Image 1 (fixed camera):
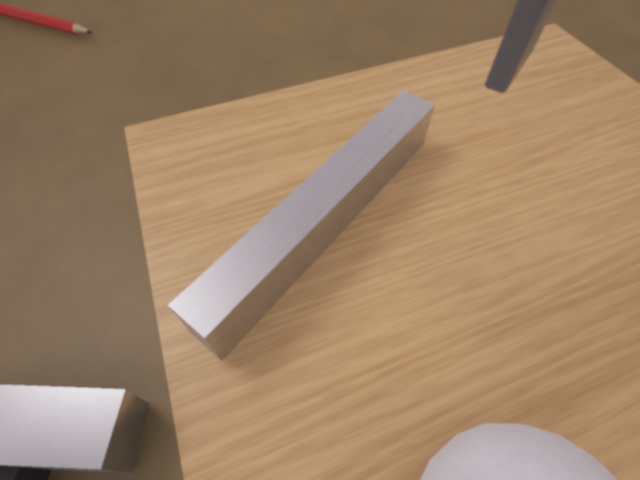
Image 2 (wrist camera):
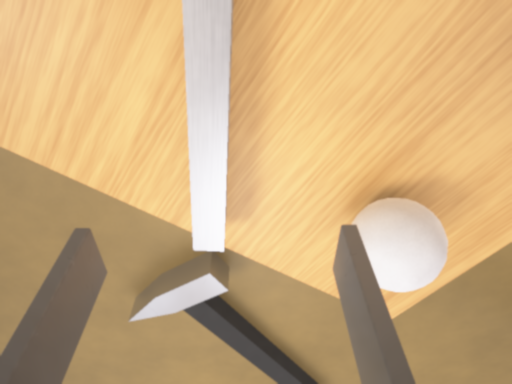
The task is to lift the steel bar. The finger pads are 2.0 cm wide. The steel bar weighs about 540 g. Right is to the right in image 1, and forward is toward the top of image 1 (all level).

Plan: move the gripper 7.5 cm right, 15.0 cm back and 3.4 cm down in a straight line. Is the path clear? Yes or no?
Yes
